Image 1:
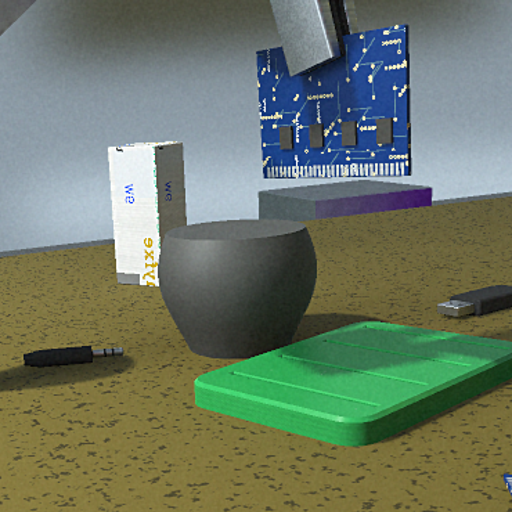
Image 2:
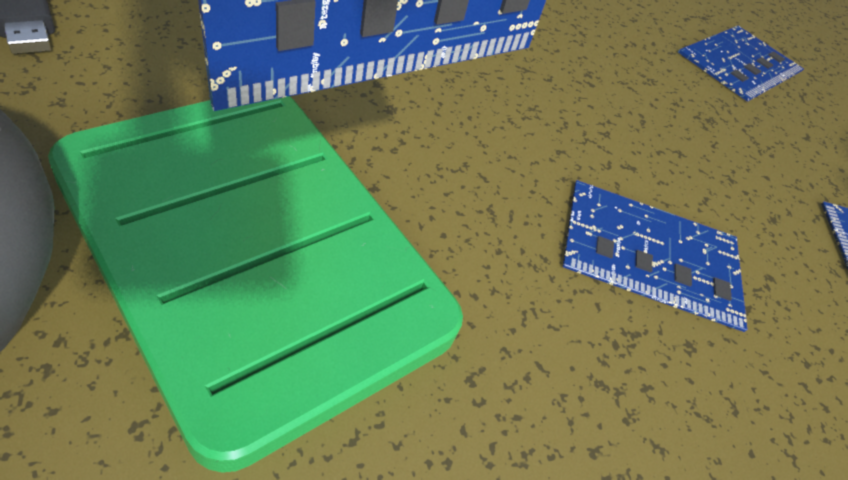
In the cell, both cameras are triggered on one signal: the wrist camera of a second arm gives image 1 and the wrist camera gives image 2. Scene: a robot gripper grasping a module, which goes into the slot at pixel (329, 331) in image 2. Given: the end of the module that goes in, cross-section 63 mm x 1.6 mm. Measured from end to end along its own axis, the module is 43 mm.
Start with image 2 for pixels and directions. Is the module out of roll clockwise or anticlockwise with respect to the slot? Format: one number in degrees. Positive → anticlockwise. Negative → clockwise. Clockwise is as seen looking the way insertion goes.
-6

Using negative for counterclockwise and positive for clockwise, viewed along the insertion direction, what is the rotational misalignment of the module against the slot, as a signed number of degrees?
+6°

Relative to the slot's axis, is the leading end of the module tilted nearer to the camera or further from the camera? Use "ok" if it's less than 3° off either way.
ok

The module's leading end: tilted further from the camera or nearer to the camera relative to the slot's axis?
Further

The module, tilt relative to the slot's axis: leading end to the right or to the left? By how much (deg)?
Right, 2°

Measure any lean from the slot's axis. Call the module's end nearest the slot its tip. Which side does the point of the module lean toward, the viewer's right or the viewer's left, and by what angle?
The viewer's right, 2°

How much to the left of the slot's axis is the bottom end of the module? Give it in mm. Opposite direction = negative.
-1.9

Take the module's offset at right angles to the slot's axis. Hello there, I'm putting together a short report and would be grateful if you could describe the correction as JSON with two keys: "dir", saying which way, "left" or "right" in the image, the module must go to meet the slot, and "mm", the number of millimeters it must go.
{"dir": "left", "mm": 1.9}

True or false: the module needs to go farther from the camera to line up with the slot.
False

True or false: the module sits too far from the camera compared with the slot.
True

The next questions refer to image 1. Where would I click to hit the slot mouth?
(299, 387)

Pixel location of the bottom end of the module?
(331, 177)

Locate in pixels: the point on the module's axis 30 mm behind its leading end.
(327, 82)

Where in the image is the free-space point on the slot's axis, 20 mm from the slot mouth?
(298, 332)

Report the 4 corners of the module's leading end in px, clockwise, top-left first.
(265, 178), (269, 178), (408, 175), (405, 176)

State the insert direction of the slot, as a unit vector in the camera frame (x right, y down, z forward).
[0.07, 0.96, 0.27]

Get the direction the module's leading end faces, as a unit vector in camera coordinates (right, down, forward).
[0.10, 0.96, 0.24]

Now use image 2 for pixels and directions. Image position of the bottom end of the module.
(388, 73)

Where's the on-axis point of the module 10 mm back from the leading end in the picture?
(397, 24)

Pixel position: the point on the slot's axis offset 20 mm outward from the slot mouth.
(337, 287)

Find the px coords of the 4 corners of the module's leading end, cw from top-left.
(217, 104), (519, 44), (524, 49), (221, 110)

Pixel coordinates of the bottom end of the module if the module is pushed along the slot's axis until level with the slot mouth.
(343, 296)

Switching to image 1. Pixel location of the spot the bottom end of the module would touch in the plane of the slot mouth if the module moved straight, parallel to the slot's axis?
(333, 387)

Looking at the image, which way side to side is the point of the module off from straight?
Right
